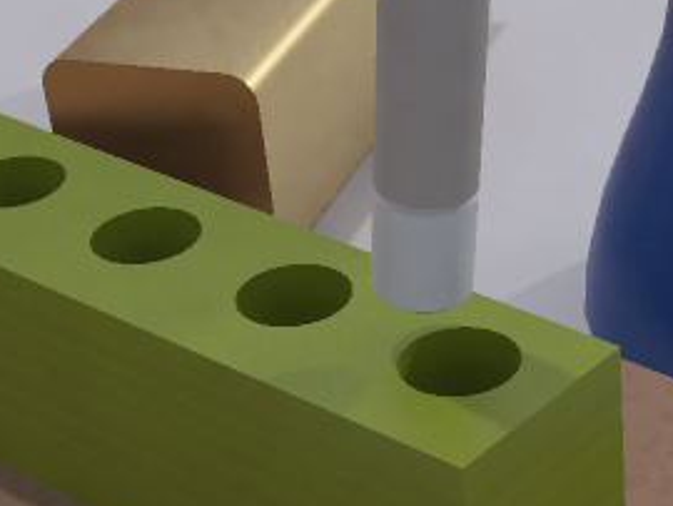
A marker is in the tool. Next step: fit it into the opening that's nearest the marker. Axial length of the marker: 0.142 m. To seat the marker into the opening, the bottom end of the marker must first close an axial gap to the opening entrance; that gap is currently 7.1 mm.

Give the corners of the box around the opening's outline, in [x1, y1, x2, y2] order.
[396, 327, 521, 396]
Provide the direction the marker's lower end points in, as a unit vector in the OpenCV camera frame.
[-0.04, 0.78, 0.62]
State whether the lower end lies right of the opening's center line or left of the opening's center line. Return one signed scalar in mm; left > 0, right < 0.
3.5
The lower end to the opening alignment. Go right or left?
right
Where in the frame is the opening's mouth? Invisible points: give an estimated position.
(459, 361)
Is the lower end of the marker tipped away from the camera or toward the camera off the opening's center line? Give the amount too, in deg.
away, 2°
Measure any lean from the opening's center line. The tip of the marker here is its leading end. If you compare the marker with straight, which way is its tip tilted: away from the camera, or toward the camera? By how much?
Away from the camera, 2 degrees
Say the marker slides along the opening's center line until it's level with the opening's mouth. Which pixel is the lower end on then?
(426, 341)
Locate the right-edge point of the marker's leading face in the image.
(464, 290)
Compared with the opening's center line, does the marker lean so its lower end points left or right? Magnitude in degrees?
left, 7°
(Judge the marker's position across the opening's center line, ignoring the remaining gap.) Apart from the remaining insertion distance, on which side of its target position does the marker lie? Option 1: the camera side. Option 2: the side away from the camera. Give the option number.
2
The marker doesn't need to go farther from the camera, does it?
No, it doesn't.
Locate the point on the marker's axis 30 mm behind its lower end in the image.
(431, 51)
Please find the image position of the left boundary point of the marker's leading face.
(379, 289)
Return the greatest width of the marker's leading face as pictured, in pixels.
85 px
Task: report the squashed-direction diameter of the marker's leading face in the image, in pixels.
47 px
